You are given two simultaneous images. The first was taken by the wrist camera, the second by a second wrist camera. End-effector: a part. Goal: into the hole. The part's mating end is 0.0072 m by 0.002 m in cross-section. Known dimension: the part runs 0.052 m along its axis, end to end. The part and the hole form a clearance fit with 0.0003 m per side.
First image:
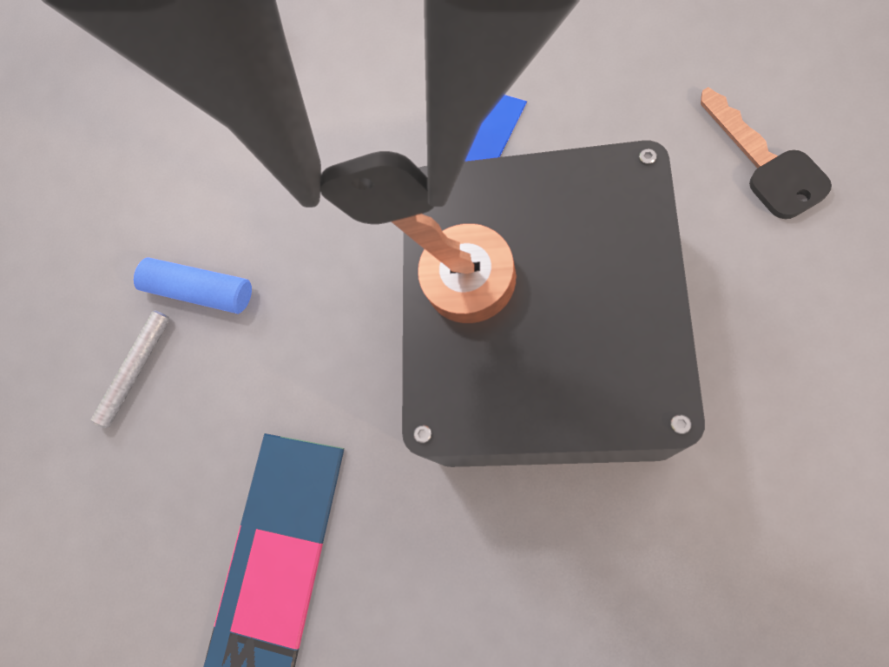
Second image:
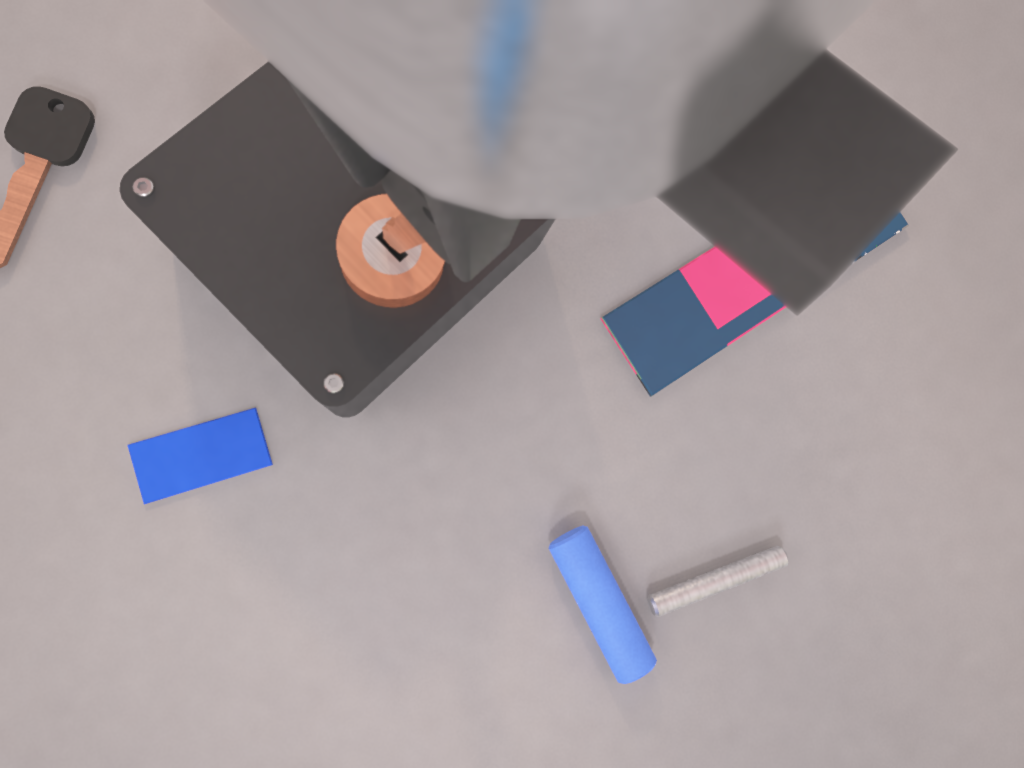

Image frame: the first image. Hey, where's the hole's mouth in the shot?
[465, 267]
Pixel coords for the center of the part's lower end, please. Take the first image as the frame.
[470, 269]
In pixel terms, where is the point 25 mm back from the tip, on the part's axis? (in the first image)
[422, 228]
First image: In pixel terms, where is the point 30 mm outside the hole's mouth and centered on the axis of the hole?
[442, 212]
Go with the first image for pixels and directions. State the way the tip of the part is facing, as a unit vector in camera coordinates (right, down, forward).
[0.45, 0.27, 0.85]
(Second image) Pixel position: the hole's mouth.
[391, 246]
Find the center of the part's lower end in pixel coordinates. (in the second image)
[390, 239]
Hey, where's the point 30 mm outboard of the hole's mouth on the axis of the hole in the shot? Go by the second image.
[389, 195]
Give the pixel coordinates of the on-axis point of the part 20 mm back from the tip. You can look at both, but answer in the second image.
[406, 229]
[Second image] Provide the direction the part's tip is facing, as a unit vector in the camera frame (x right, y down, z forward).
[-0.32, -0.10, 0.94]
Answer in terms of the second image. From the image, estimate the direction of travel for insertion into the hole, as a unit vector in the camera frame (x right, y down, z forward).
[-0.15, 0.12, 0.98]
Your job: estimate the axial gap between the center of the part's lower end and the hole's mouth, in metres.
0.0005 m
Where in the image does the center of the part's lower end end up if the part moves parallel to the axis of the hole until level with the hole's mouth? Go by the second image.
[390, 239]
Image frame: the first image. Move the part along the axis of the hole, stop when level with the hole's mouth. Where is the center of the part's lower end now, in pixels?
[470, 269]
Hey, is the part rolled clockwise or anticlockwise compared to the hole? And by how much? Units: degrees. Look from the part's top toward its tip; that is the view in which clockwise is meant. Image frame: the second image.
0 deg
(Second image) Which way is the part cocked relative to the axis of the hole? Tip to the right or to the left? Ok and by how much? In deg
left, 9 deg
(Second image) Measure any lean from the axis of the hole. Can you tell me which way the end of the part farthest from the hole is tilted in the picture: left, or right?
Right
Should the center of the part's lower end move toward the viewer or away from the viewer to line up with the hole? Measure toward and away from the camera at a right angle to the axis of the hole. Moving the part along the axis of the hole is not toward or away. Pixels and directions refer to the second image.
toward
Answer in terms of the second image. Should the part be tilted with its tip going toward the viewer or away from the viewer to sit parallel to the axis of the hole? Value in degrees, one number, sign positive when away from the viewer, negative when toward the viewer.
-13
